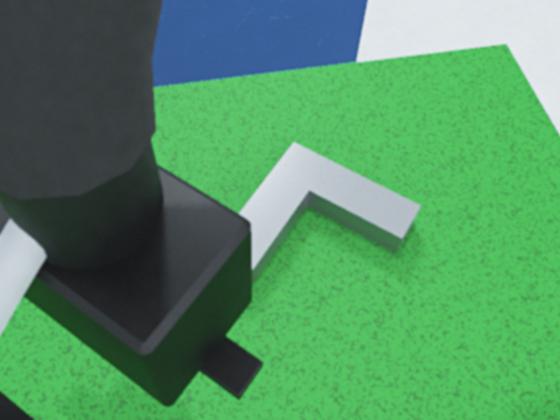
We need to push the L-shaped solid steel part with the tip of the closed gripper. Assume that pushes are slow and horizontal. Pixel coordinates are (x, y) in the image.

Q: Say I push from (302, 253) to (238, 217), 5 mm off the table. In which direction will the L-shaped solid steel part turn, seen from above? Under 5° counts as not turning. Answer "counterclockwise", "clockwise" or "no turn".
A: clockwise
